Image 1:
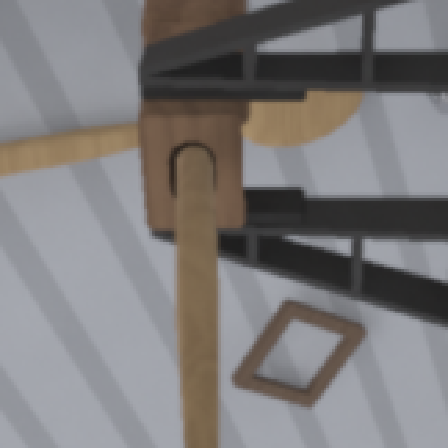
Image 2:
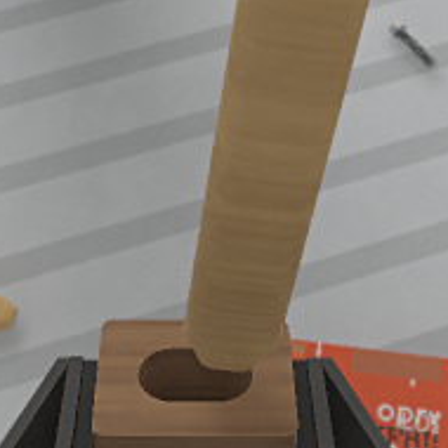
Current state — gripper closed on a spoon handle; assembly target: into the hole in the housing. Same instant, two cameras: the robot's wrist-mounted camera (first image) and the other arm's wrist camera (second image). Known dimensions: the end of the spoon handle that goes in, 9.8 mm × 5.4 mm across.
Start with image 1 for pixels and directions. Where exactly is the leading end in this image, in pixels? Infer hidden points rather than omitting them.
(194, 166)

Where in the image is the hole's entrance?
(192, 174)

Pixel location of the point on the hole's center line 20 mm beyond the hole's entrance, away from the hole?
(189, 244)

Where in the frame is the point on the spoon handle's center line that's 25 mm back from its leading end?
(196, 238)

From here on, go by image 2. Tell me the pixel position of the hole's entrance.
(195, 374)

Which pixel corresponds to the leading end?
(226, 358)

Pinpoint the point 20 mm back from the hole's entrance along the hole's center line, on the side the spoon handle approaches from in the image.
(195, 226)

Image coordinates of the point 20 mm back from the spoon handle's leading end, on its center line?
(257, 210)

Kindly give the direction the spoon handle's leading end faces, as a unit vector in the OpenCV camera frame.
[-0.13, 0.72, 0.68]

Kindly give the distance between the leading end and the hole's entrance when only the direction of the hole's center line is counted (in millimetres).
2.9

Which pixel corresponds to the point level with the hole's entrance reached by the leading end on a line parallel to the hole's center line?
(225, 377)

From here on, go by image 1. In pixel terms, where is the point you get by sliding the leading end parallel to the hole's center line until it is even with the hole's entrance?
(194, 157)

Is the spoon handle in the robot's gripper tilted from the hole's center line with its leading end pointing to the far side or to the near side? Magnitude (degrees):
7° to the far side

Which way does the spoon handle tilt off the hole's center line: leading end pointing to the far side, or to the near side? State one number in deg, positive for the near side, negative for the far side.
-7

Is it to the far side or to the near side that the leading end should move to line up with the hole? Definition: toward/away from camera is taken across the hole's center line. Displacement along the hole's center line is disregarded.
far side

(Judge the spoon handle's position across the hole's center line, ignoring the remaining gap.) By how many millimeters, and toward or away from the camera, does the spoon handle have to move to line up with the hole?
3.2 mm away from the camera.

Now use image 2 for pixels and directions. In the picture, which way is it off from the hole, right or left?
right

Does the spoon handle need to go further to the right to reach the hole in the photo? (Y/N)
N
